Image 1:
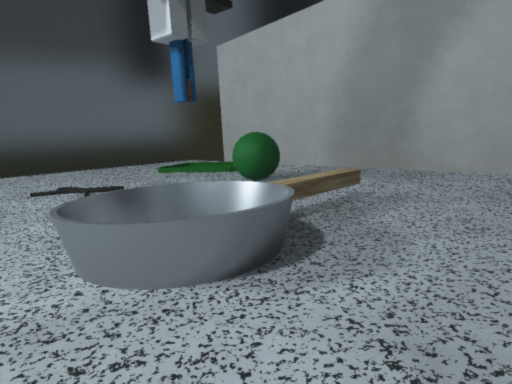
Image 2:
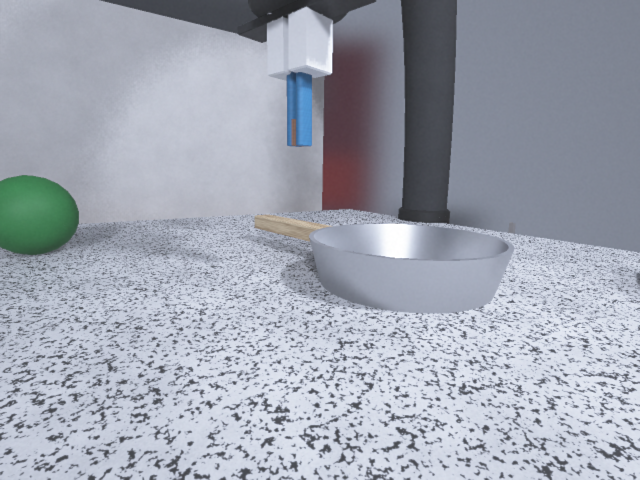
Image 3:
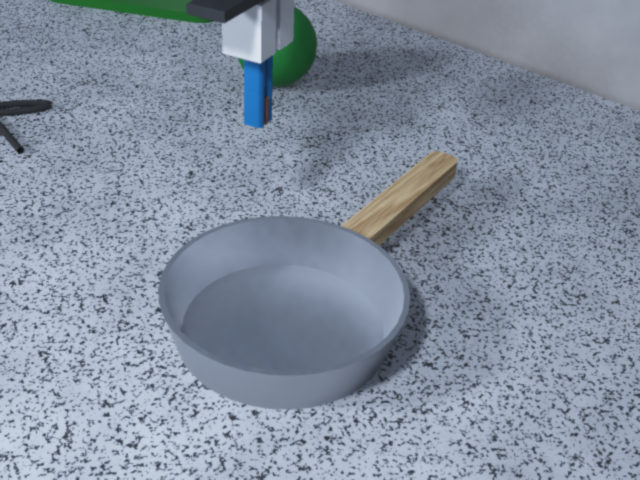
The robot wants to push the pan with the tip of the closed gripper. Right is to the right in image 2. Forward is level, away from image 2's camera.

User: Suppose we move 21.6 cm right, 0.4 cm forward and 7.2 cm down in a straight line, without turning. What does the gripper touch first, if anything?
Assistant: Nothing
